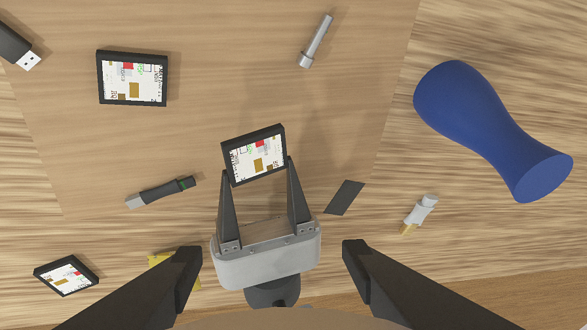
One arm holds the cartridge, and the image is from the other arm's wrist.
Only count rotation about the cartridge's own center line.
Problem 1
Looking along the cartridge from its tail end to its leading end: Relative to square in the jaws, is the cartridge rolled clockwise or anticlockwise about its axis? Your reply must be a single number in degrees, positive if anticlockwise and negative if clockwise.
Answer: -10
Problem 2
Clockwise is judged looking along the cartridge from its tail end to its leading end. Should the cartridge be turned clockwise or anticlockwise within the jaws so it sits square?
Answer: Anticlockwise
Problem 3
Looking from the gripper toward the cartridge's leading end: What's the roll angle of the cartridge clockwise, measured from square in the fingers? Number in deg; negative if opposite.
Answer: 10
